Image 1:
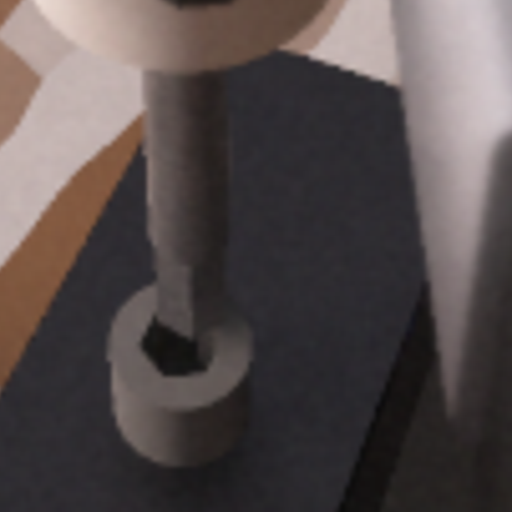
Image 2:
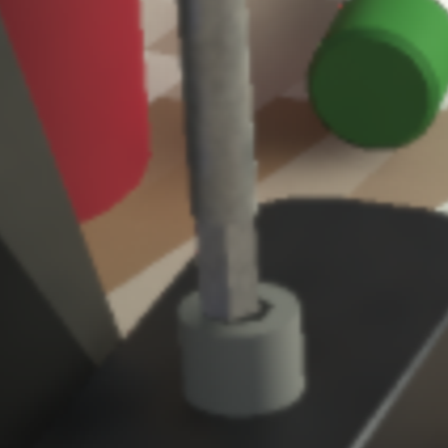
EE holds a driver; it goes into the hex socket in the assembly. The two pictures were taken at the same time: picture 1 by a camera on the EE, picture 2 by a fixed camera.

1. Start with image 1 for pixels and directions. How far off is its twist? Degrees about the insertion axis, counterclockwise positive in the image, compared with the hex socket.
+24
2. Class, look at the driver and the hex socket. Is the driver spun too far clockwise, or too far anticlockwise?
anticlockwise
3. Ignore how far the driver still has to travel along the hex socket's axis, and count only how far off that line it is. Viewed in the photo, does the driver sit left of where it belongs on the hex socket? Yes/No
No
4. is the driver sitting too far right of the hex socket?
yes
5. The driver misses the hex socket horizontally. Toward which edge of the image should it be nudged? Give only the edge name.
left
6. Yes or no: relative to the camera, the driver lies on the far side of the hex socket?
Yes
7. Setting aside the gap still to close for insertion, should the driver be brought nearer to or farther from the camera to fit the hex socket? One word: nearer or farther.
nearer
